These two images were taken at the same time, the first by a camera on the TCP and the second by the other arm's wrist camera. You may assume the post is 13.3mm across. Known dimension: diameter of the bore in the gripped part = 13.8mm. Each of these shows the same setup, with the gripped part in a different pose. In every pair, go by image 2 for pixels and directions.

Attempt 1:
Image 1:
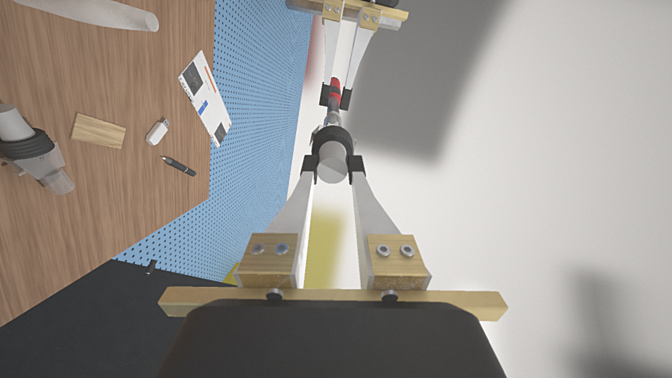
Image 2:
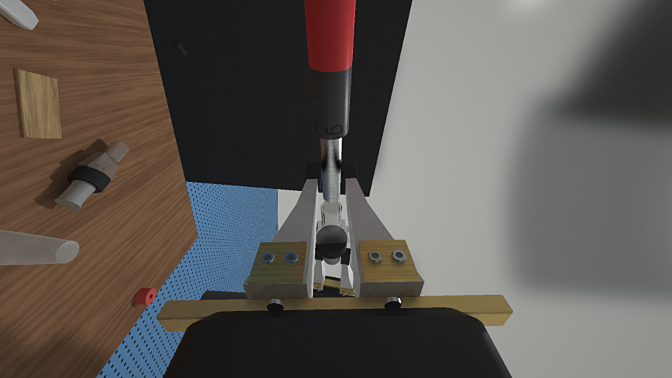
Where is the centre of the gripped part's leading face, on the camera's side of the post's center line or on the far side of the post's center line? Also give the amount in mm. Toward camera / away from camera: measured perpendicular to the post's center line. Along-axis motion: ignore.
0.0 mm

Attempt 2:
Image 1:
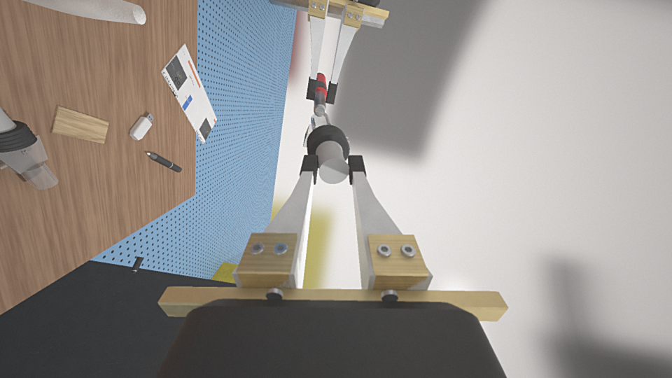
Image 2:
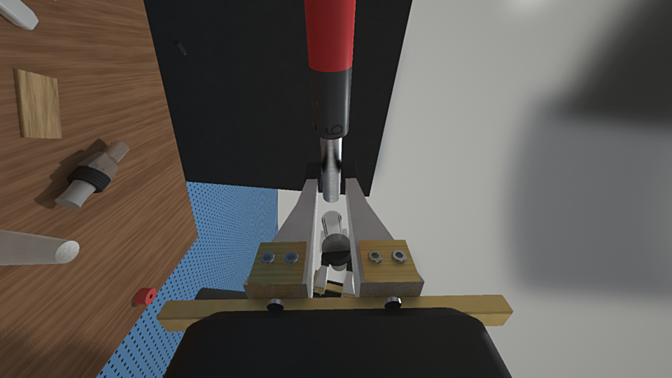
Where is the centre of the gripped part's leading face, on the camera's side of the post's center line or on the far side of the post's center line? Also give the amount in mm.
0.1 mm to the camera's side
